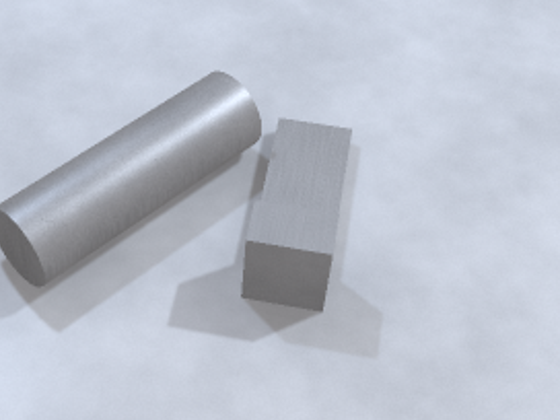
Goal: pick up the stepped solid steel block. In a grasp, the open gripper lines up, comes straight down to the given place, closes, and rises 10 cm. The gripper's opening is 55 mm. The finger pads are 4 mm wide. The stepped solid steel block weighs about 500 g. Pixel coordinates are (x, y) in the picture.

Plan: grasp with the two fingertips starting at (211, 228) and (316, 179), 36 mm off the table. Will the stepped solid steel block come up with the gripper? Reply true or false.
false
